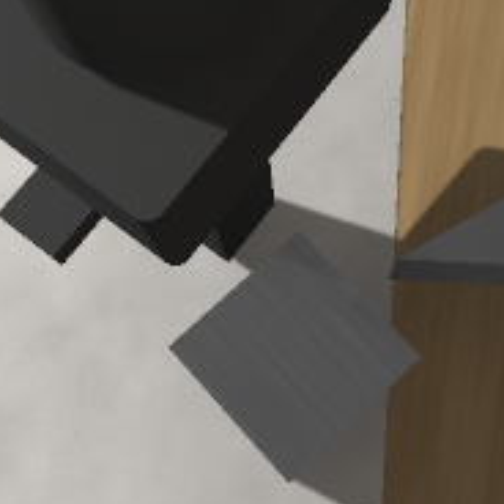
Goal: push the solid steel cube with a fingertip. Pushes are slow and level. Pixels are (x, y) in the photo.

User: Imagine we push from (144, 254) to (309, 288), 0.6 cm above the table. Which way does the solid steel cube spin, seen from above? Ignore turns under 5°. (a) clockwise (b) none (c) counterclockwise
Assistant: a
